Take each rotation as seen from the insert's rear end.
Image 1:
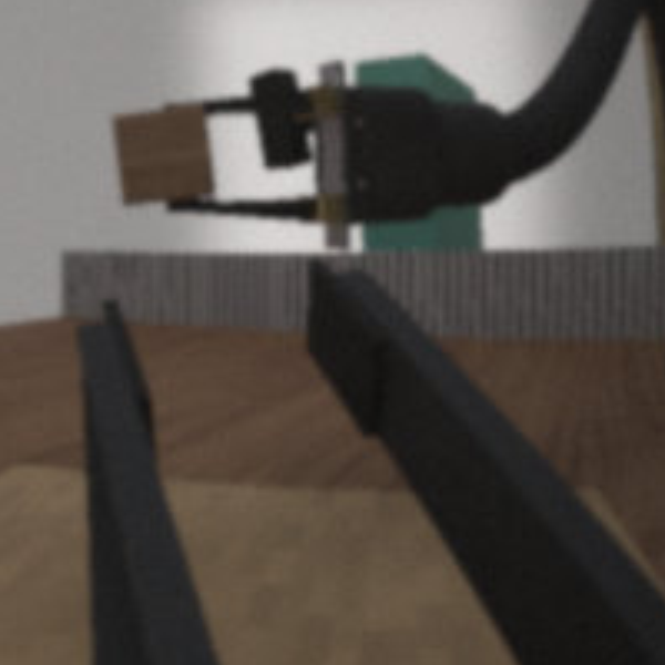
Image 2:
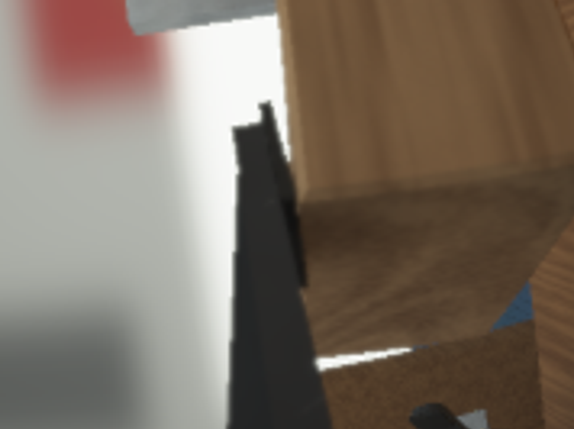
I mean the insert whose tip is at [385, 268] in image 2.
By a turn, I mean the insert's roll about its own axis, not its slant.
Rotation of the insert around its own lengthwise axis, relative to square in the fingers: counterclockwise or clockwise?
Clockwise
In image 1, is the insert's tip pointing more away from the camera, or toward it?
Toward
